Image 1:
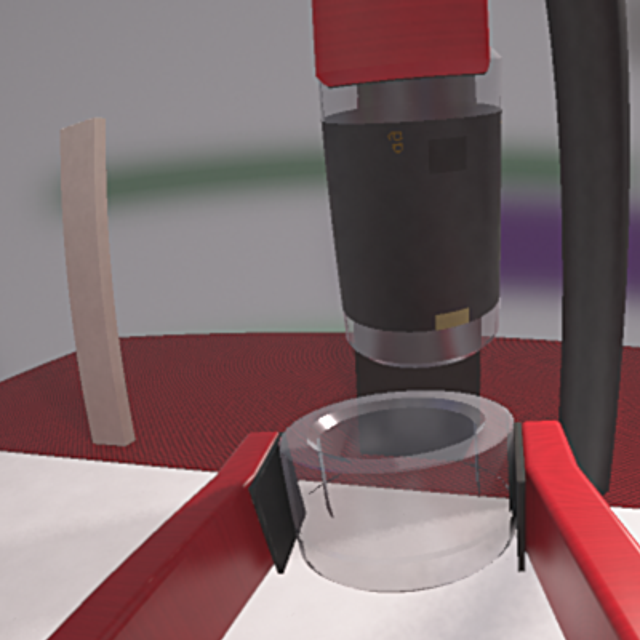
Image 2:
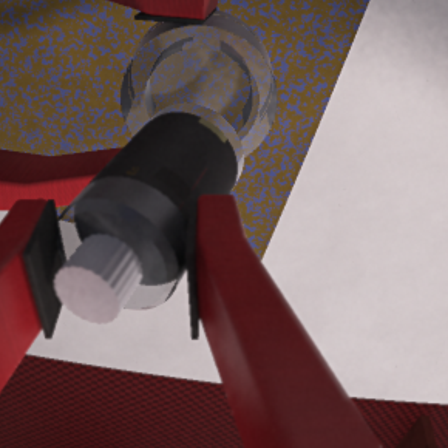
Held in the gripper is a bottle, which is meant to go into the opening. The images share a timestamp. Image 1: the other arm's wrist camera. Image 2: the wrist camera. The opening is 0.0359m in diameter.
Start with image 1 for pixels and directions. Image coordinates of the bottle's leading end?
(423, 333)
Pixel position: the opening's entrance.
(395, 423)
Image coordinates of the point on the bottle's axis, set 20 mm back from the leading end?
(417, 243)
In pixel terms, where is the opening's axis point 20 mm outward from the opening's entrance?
(387, 334)
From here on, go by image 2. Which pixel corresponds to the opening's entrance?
(198, 101)
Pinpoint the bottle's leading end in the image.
(195, 148)
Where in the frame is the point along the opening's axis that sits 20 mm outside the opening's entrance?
(196, 126)
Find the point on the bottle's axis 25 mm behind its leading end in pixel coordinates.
(164, 189)
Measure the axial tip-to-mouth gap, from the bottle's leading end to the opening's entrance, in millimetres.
19.9 mm
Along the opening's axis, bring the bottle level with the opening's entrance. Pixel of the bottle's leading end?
(197, 122)
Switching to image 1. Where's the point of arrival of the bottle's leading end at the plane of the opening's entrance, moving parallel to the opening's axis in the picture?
(429, 422)
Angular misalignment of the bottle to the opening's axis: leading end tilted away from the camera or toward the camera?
Away
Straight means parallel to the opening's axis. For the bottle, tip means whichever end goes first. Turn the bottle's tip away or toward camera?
toward
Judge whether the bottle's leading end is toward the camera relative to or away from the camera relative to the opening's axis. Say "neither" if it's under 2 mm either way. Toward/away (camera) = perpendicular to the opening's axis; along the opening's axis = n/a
neither
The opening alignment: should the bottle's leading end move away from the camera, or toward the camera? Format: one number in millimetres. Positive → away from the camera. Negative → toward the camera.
1.2
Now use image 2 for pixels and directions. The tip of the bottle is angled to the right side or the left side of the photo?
It is angled to the right side.
